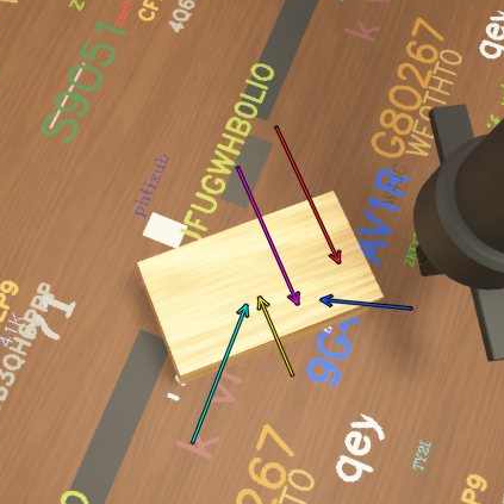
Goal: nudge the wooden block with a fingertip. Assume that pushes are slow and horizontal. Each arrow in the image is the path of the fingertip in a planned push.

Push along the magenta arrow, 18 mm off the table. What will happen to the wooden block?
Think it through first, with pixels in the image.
The push goes from [237, 167] to [297, 303].
In the image, it goes mostly down.
The center of mass is at [254, 290].
The push's line passes right of the center of mass.
Pushing down, right of the center of mass, turns it clockwise.
Answer: It slides, and turns clockwise by about 45° (seen from above).
